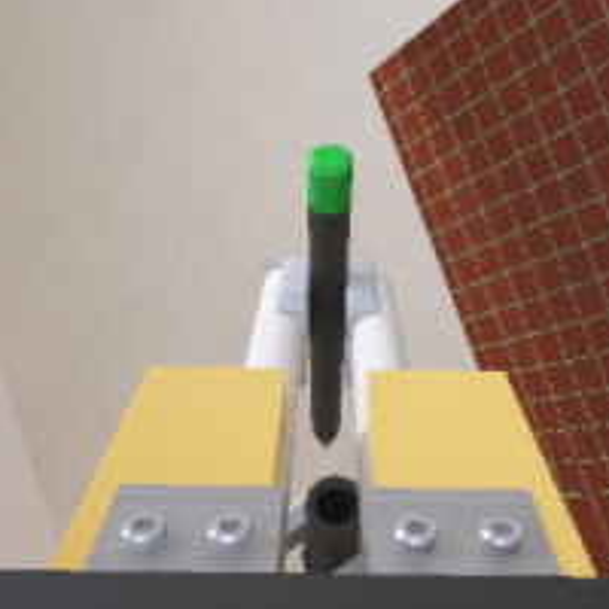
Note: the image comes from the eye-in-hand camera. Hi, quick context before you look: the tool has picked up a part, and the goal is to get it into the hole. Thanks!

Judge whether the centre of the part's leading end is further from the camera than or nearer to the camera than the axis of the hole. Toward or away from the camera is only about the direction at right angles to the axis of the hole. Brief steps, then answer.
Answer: Leading end at (325, 448), hole at (335, 504)
Gap along the axis ≈ 2.0 mm
Pushed straight in, it lands at (325, 451)
Its miss has a component of 52.5 px further from the camera
Scale that way ≈ 3.43 px/mm
Offset = 52.5 / 3.43 = 15.3 mm
Final answer: Further
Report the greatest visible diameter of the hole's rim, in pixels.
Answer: 37 px
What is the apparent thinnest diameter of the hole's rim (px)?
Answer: 35 px
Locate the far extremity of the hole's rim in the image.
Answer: (335, 486)
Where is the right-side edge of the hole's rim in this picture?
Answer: (353, 504)
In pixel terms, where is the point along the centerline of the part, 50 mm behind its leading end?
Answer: (327, 354)
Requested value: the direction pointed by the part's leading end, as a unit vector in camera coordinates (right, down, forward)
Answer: [-0.02, 0.60, 0.80]
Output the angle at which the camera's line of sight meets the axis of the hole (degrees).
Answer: 21°
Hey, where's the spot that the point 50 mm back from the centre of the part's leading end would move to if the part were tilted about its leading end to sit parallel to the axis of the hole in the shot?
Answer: (327, 354)
